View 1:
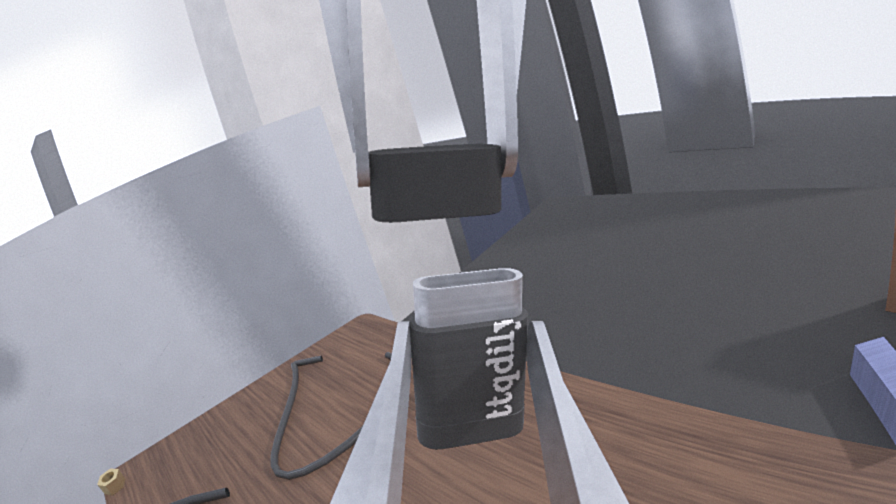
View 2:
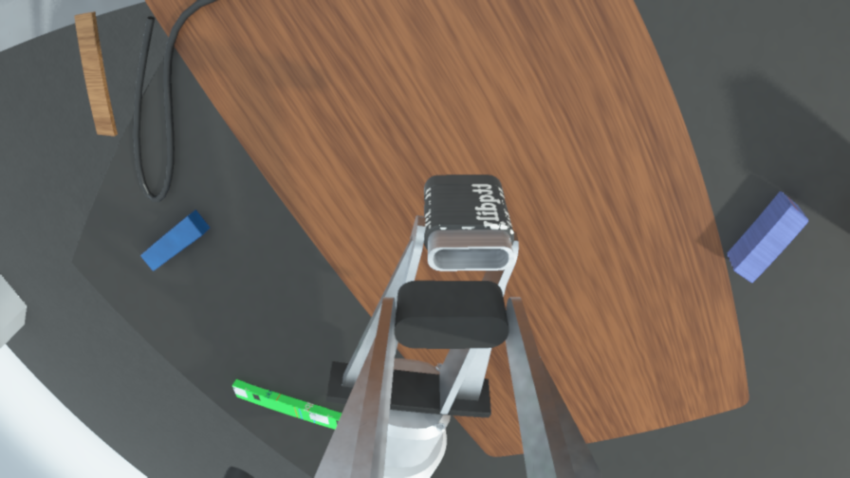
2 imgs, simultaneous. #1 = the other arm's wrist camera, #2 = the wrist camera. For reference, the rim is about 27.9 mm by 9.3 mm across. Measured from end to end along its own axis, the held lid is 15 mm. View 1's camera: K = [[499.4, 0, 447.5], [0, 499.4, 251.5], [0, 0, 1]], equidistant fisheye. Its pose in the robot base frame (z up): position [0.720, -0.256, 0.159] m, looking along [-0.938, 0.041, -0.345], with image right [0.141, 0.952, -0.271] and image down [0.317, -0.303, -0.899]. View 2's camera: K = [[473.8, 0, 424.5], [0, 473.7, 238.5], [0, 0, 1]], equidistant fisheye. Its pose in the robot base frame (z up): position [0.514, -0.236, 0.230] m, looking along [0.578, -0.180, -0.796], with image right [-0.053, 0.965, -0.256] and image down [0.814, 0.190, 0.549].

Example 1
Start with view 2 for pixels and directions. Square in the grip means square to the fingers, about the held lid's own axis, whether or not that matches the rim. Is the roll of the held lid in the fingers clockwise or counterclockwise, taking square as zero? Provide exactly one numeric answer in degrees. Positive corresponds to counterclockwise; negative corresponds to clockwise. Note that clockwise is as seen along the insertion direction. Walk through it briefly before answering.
Across its leading end, its midline runs from (397, 295) to (502, 295)
Square in the fingers, that would run from (397, 295) to (502, 295)
So it's rolled about 0°
So: 0
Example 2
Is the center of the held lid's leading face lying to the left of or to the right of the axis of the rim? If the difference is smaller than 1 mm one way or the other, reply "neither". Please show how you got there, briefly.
Leading end at (450, 295), rim at (471, 259)
Gap along the axis ≈ 17.5 mm
Pushed straight on, it lands at (448, 260)
Its miss has a component of 22.8 px left
Scale that way ≈ 3.11 px/mm
Offset = 22.8 / 3.11 = 7.3 mm
So: Left
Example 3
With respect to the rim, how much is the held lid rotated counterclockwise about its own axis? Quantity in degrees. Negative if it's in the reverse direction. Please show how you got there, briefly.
Across its leading end, its midline runs from (397, 295) to (502, 295)
Matched to the rim, that would run from (397, 296) to (502, 295)
So it's rolled about 1° clockwise
So: -1
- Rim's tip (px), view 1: (468, 278)
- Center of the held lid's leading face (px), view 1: (437, 213)
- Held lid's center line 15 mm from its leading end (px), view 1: (434, 149)
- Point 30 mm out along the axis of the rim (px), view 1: (465, 158)
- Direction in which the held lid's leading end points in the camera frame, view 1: [0.03, 0.95, 0.31]
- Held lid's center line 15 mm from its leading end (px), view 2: (451, 332)
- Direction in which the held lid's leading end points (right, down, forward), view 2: [0.01, -0.56, 0.83]
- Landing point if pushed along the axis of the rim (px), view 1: (440, 282)
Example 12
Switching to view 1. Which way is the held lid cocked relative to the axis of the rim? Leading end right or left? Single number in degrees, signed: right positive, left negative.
0
